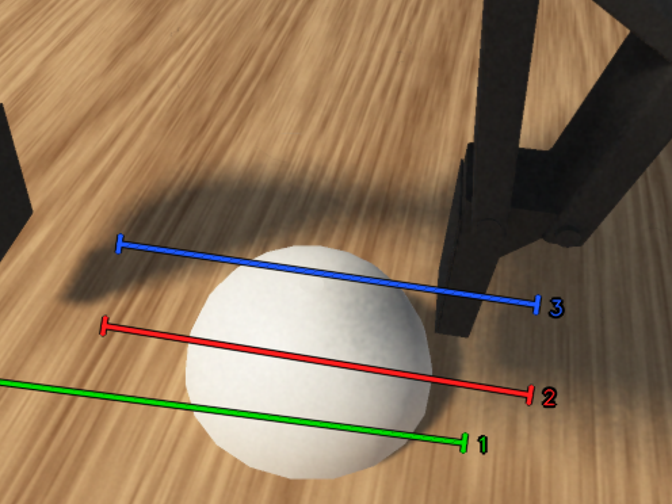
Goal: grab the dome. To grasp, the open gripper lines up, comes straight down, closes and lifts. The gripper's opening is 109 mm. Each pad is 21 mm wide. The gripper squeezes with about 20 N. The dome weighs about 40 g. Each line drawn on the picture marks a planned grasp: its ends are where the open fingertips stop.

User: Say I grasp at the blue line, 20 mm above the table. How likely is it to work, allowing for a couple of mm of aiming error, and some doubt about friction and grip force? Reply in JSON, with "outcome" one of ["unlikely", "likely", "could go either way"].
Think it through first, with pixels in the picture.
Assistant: Open fingertips: (119, 243) and (537, 304)
Way in: clear.
The fingers overlap it by 11 mm from their tips.
They meet a corner or a slope.
That's too steep for friction to hold.
Answer: {"outcome": "unlikely"}
